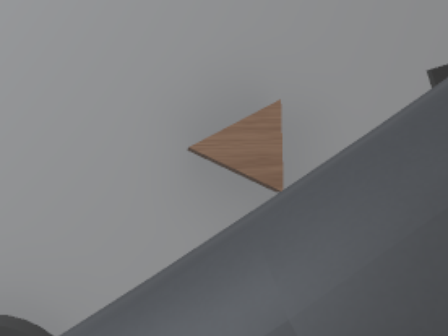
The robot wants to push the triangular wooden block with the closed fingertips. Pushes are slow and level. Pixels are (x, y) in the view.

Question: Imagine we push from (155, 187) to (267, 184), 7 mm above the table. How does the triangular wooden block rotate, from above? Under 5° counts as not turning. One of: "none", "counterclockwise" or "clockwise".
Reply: counterclockwise
